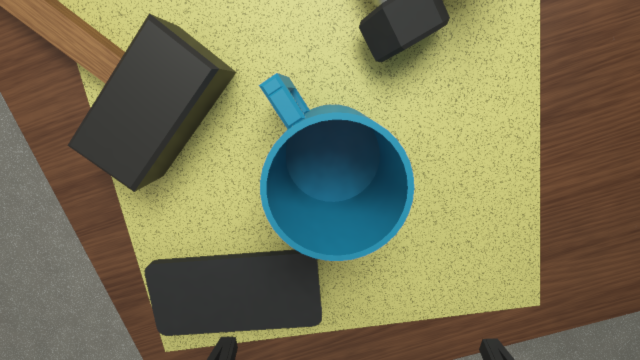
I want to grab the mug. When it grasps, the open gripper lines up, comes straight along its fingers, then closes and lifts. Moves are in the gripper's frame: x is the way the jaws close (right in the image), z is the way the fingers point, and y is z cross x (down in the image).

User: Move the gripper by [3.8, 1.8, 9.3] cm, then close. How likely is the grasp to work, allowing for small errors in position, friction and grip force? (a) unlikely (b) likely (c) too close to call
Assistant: c

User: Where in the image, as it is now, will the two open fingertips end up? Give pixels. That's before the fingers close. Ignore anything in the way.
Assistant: [348, 210] and [477, 210]

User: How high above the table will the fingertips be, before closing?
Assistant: 10.2 cm
